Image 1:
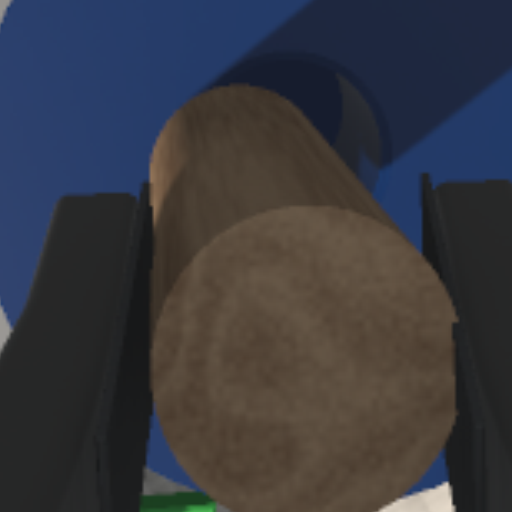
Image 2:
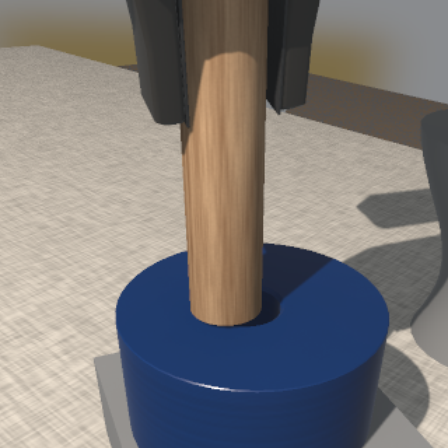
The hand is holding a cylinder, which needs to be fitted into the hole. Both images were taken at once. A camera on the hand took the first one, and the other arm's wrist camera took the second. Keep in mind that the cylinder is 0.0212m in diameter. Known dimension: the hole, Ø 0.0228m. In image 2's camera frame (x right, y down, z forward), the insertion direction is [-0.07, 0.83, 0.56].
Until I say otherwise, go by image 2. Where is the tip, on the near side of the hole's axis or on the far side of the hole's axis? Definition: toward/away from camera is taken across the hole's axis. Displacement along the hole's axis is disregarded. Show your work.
Tip at (226, 306), hole at (244, 303)
Gap along the axis ≈ 1.2 mm
Pushed straight in, it lands at (226, 309)
Its miss has a component of 6.5 px to the near side
Scale that way ≈ 1.77 px/mm
Offset = 6.5 / 1.77 = 3.7 mm
So: near side

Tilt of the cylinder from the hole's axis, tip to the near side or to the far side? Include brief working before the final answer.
Tip at (226, 306)
50 mm back along its center line: (223, 137)
If it were straight, that would be at (224, 139)
The difference has a component of 1.8 px to the far side
At about 1.16 px/mm, that's 1.8 / 1.16 = 1.6 mm
Its rear end leans asin(1.6 / 50) = 2° that way, so its tip points to the near side
So: near side
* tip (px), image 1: (238, 174)
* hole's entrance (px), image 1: (289, 156)
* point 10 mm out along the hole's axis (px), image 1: (296, 171)
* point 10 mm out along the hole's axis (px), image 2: (244, 275)
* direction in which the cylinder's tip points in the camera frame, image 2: [-0.06, 0.84, 0.53]
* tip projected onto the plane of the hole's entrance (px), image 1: (237, 172)
